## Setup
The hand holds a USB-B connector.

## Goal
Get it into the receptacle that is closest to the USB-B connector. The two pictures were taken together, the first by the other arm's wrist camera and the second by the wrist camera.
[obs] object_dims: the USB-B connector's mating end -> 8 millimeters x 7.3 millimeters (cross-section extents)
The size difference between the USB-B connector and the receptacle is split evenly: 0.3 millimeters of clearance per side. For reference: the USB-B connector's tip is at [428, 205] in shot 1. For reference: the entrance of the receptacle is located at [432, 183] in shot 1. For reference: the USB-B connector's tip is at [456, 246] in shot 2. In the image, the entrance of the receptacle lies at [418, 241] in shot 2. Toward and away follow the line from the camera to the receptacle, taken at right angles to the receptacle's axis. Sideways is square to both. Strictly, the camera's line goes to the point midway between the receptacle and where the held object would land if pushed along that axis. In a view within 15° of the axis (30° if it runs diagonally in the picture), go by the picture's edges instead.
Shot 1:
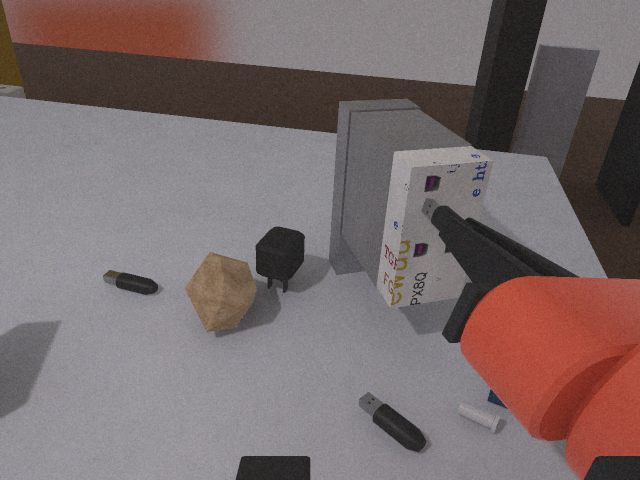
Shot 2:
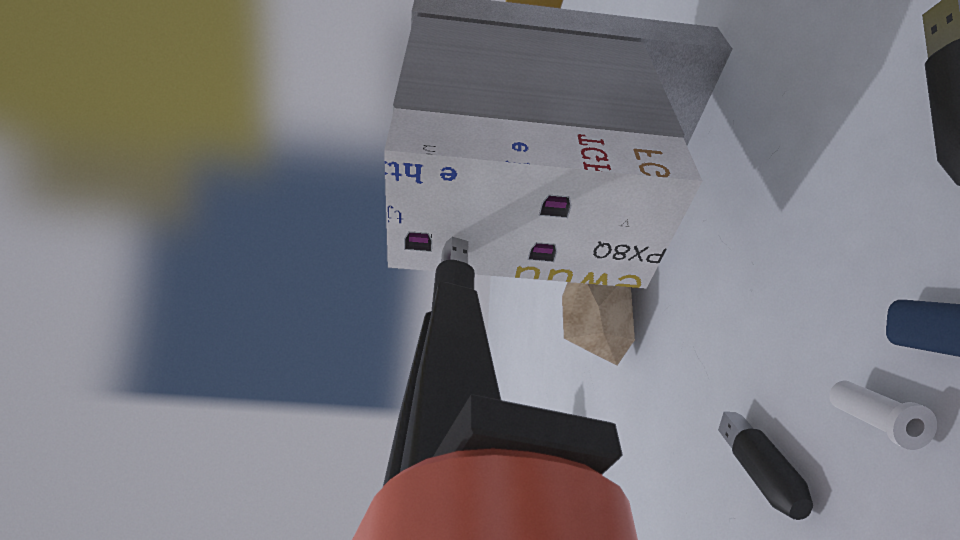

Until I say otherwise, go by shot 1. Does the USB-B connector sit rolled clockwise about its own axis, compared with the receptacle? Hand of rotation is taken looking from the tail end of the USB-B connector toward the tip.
yes
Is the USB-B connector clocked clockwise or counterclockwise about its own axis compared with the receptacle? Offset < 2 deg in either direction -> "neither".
clockwise
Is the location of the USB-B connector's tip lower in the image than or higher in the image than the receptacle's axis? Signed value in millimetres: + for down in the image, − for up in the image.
10
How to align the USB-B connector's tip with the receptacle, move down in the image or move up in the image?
up
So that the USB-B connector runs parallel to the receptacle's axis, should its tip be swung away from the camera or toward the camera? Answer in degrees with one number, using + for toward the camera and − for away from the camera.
-2
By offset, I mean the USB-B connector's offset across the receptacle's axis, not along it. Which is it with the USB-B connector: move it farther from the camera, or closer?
Move it closer to the camera, 8 mm.
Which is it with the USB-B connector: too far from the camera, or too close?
Too far from the camera, 8 mm.
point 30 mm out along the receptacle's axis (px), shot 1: [461, 209]
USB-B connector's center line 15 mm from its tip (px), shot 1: [443, 217]
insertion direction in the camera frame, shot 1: [-0.28, -0.51, 0.81]
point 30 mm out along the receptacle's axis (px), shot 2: [408, 313]
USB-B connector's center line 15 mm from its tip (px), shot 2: [454, 278]
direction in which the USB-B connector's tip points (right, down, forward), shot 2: [0.01, -0.70, 0.71]
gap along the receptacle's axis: 0 mm
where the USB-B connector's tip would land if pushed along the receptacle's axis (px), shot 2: [456, 245]
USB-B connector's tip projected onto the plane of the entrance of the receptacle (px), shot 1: [428, 204]
